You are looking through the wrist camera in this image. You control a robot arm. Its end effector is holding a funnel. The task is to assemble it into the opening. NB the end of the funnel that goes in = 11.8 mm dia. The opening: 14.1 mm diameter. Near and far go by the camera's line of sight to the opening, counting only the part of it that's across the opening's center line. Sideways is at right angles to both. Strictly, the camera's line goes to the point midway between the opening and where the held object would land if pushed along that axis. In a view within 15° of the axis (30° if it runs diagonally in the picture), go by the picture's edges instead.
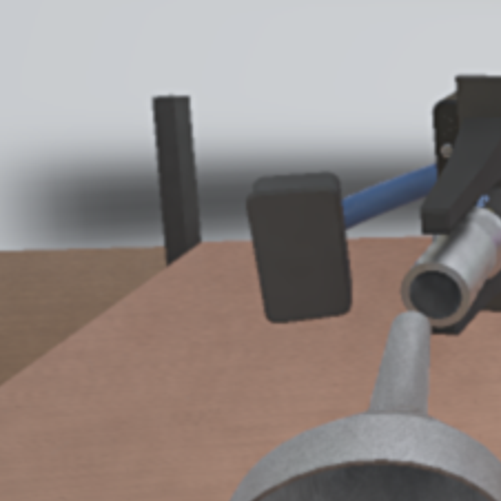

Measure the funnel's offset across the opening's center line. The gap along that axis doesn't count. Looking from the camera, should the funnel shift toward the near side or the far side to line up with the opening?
Near side

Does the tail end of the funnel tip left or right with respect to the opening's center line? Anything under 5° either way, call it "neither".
right

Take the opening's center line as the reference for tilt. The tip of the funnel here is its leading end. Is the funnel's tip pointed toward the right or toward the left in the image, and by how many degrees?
Toward the left, 13°

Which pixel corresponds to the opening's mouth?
(435, 295)

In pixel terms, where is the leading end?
(410, 328)

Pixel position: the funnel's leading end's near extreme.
(420, 313)

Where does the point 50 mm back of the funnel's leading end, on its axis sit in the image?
(389, 466)

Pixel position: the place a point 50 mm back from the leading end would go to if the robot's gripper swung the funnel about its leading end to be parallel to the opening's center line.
(313, 464)

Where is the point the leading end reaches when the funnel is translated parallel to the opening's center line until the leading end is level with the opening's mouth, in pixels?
(429, 302)

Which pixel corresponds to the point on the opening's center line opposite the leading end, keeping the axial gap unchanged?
(416, 320)
